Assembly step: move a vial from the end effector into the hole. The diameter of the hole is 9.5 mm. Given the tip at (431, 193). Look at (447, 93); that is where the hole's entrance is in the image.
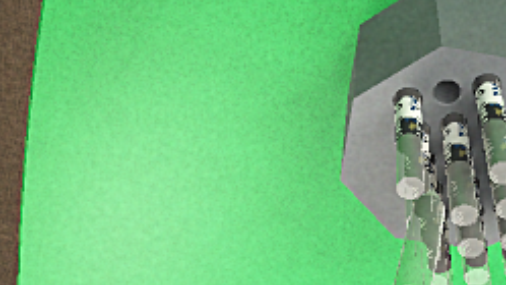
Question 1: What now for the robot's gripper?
Tilt the vial's back end 8 degrees right and 8 degrees to the far side, pivoting on its tip. Shift the vial 7 mm right and 11 mm to the far side. Then slide it straight in.
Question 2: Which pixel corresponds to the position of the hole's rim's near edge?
(446, 81)
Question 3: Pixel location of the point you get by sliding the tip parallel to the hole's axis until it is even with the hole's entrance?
(423, 67)
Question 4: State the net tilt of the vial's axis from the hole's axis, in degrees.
11 degrees
